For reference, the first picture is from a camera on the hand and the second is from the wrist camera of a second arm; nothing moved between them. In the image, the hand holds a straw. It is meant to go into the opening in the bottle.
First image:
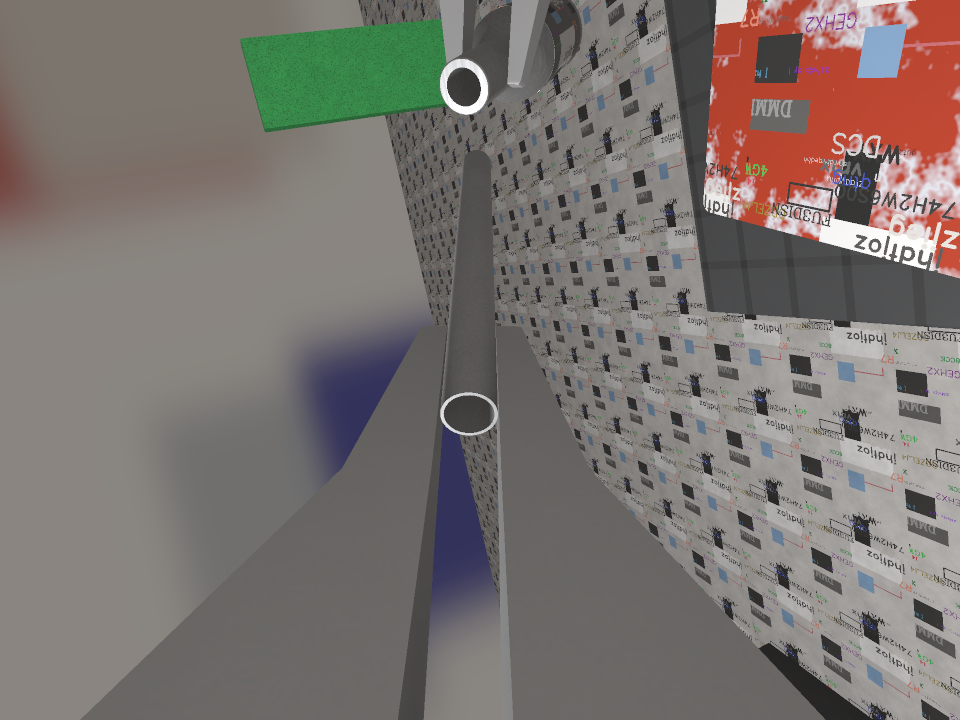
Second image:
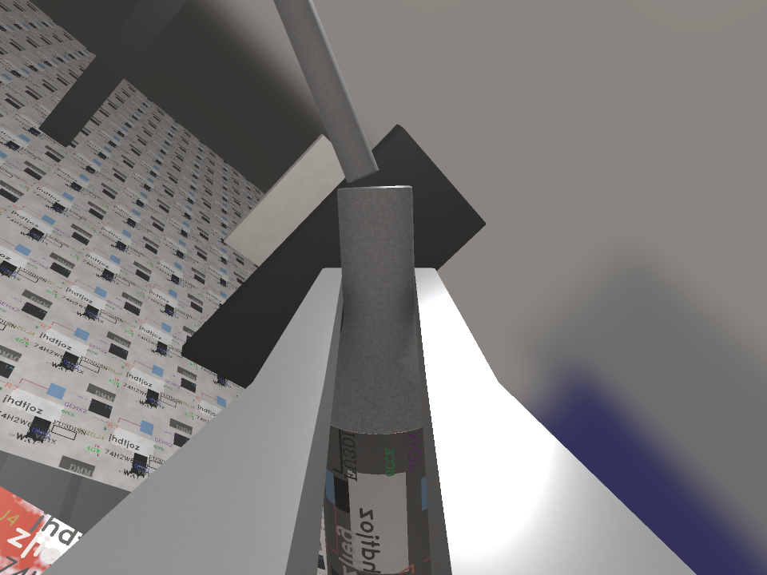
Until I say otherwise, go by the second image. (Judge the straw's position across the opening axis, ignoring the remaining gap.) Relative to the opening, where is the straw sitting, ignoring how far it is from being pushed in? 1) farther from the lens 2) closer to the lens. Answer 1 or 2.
1
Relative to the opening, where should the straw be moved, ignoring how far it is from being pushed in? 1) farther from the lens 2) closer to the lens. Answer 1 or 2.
2
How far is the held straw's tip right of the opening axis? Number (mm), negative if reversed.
-2.9
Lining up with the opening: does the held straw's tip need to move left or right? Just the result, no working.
right
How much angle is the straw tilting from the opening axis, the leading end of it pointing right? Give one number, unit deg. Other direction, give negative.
19.7
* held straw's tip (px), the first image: [476, 164]
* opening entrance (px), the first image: [463, 87]
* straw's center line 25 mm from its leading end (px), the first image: [475, 189]
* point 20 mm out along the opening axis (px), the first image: [440, 102]
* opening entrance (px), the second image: [374, 187]
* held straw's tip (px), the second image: [363, 176]
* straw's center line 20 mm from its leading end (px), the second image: [336, 109]
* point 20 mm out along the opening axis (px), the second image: [371, 99]
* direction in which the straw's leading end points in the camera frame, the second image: [0.37, 0.91, 0.17]
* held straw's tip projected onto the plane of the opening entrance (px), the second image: [363, 189]
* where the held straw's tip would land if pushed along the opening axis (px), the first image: [480, 160]
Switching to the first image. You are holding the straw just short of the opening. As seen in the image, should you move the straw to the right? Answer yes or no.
No
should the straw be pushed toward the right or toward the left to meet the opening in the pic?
toward the left
